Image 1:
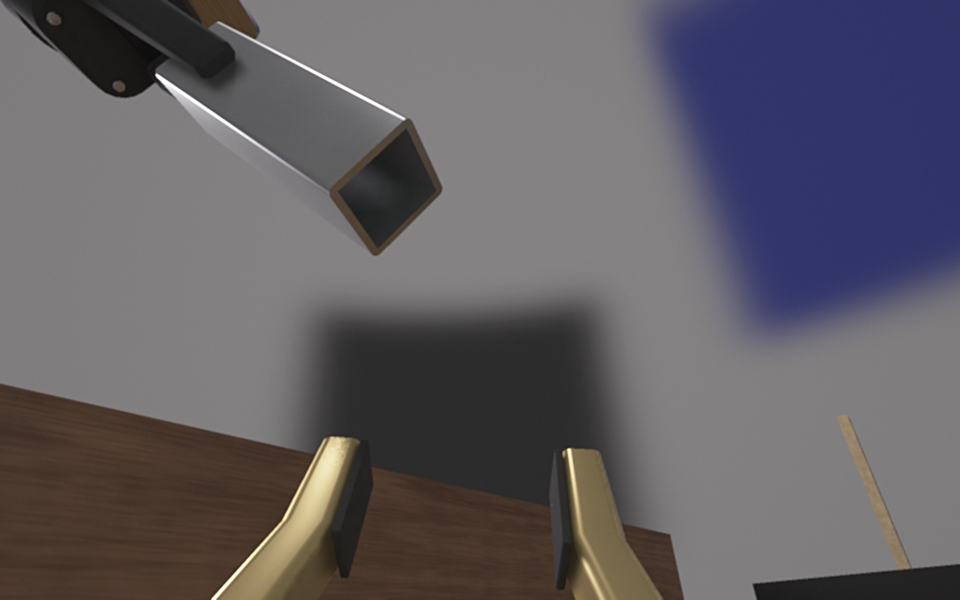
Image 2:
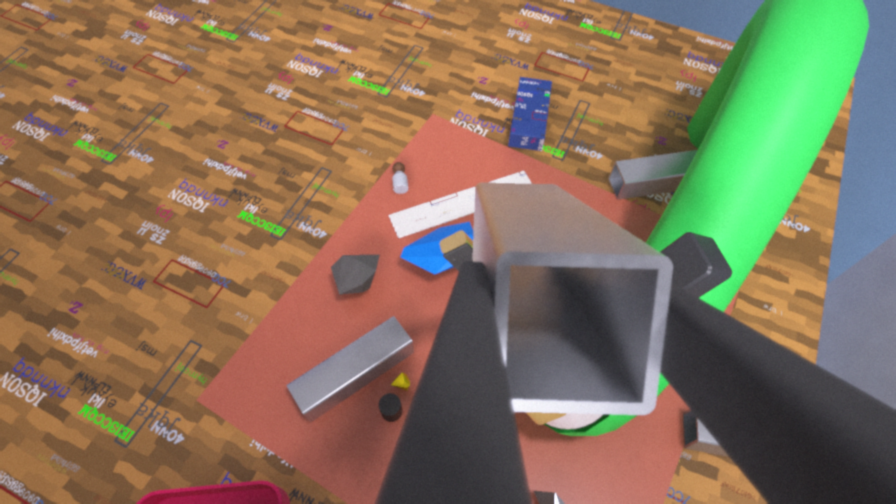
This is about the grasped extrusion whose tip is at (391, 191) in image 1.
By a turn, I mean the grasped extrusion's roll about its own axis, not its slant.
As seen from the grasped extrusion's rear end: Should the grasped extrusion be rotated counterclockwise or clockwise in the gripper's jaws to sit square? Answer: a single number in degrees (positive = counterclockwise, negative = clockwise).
0
